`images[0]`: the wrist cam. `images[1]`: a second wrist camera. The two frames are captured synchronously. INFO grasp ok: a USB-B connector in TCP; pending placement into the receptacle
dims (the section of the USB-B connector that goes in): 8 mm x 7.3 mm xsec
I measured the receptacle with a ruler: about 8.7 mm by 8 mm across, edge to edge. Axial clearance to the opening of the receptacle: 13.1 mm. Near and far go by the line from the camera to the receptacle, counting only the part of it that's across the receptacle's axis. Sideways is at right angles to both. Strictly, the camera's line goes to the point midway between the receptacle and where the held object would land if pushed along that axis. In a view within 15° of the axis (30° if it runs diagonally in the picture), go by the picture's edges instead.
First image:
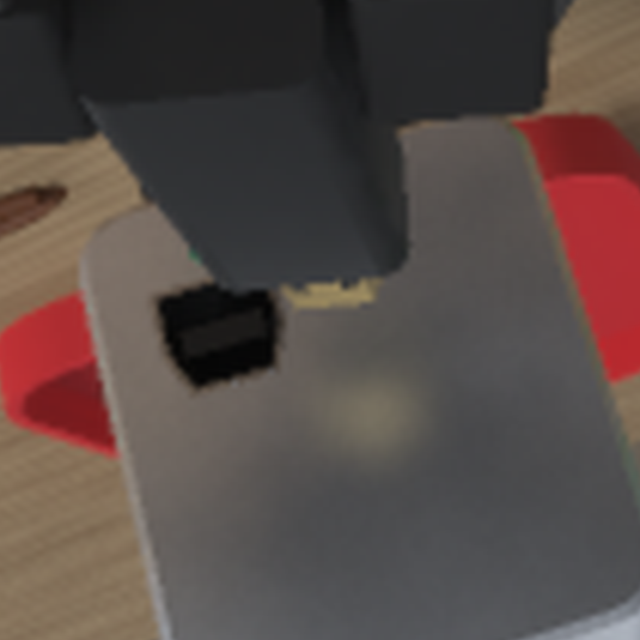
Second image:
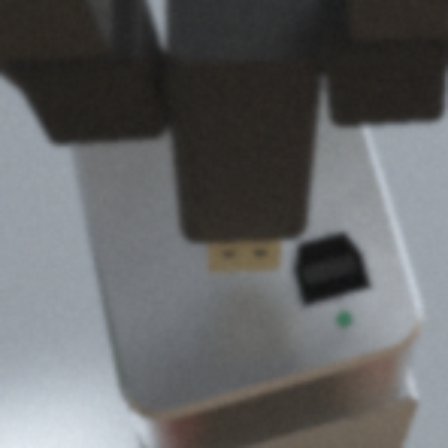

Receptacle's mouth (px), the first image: (222, 330)
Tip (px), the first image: (333, 257)
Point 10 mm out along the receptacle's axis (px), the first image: (200, 291)
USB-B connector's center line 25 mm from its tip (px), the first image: (277, 155)
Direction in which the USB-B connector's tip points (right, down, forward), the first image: [0.02, 0.38, 0.93]
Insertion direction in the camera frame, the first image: [-0.01, 0.43, 0.90]
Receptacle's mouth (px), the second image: (329, 267)
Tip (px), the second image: (243, 242)
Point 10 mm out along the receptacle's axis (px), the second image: (331, 240)
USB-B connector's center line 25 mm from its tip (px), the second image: (243, 145)
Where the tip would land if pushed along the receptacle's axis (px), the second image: (247, 277)
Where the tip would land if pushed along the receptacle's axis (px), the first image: (352, 310)

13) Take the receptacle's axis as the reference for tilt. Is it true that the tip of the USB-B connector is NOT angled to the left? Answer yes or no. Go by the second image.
no

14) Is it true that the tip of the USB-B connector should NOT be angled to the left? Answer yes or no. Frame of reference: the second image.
yes

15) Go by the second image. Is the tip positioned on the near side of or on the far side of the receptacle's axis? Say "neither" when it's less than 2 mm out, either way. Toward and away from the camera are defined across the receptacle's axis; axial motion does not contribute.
neither

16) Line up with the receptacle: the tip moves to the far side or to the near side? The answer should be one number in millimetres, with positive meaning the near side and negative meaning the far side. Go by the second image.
-0.9

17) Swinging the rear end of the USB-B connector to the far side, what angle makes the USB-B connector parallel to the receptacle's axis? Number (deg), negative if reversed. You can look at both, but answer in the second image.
-3

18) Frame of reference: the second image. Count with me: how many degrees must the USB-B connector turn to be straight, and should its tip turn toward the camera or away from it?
3 degrees, away from the camera.

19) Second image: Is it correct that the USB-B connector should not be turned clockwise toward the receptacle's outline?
Yes

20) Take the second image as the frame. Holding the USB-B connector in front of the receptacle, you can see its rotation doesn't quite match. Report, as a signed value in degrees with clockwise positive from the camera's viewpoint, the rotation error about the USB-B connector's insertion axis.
+12 degrees
